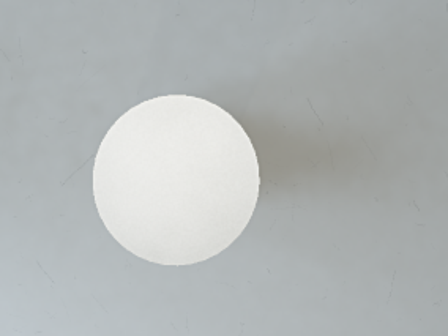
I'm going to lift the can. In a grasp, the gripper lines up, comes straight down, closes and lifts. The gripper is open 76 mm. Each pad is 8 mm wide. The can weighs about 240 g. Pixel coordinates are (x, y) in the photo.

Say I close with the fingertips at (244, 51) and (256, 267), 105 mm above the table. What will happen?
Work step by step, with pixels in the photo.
Way in: clear.
The fingers overlap it by 29 mm from their tips.
They meet a corner or a slope.
That's too steep for friction to hold.
Answer: It slips out as the fingers close.
